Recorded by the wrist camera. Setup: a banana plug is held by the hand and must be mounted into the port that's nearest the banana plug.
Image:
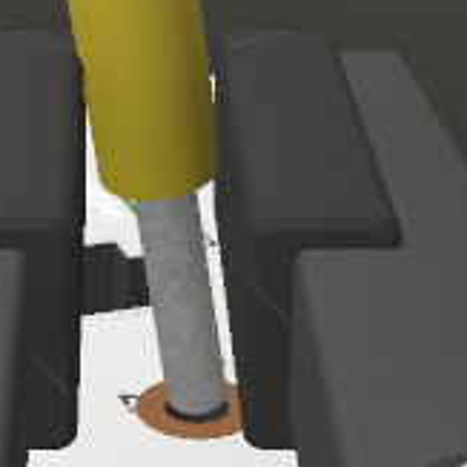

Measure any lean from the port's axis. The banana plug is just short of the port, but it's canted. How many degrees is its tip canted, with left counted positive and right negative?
-8.2°
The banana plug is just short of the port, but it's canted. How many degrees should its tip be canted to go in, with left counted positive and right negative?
+8.2°
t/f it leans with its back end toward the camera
true
